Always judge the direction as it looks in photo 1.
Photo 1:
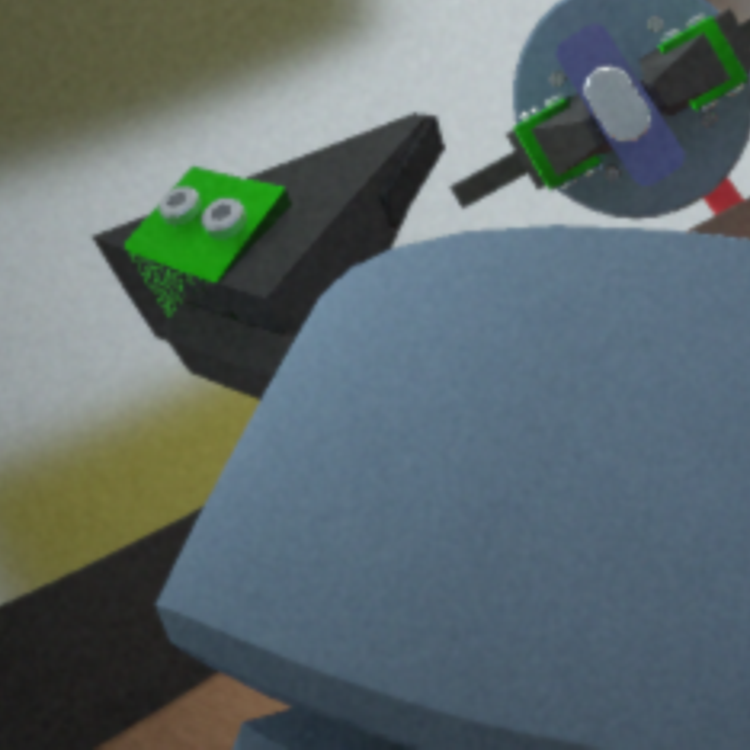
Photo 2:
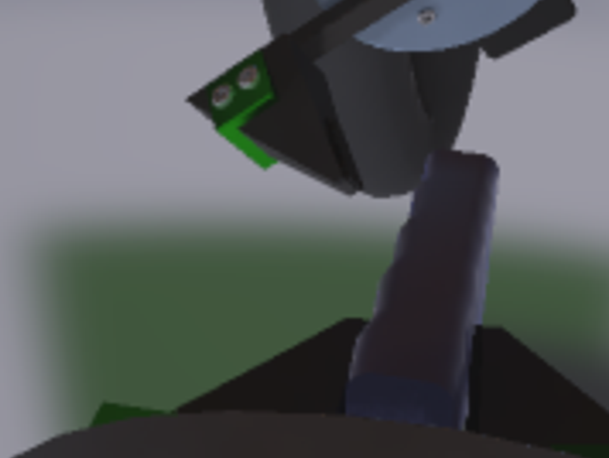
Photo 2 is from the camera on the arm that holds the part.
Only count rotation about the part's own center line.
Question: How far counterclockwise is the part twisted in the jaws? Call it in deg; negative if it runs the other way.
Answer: 3
